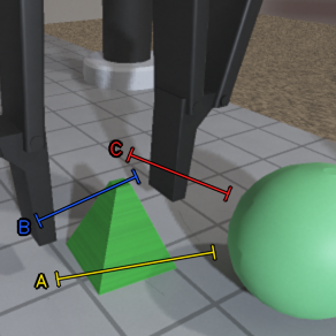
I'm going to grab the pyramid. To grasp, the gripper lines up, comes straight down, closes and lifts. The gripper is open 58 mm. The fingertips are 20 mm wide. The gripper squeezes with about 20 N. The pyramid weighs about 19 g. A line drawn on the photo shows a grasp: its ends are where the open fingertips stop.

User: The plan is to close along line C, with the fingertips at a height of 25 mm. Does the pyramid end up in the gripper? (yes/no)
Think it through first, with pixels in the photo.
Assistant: Open fingertips: [130, 154] and [227, 193]
Way in: clear.
Between the pads: nothing. They close 22 mm to the side of it.
Answer: no
